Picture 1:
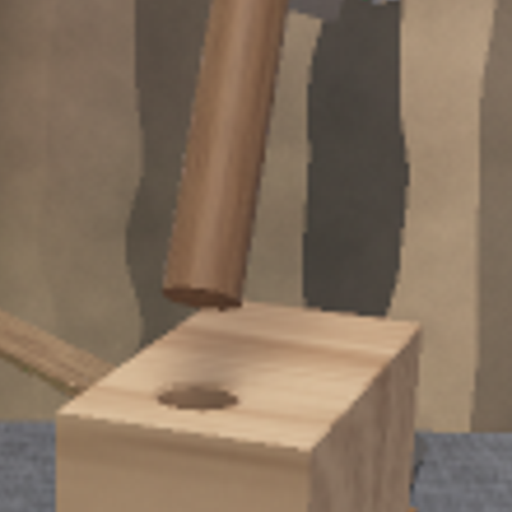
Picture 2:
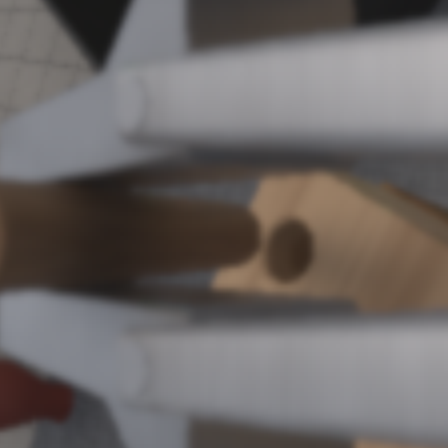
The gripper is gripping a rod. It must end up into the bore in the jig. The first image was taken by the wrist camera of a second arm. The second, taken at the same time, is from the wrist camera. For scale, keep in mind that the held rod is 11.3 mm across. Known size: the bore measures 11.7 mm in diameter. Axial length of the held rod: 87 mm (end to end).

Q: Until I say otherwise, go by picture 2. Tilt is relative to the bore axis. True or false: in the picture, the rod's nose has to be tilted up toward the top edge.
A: False
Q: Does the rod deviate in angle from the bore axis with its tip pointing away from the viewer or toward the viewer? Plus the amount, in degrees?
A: 31 degrees away
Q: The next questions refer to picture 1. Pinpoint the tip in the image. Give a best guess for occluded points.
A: (201, 299)
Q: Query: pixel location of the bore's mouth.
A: (198, 395)
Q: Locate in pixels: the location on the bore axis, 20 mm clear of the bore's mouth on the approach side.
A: (202, 259)
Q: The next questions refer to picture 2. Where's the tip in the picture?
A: (230, 235)
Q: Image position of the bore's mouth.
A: (286, 251)
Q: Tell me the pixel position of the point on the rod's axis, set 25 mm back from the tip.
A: (182, 235)
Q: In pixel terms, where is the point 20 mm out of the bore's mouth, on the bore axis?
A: (207, 228)
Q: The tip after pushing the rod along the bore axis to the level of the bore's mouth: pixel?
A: (286, 251)
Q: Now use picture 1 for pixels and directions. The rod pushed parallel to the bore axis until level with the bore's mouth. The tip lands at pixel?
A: (198, 395)
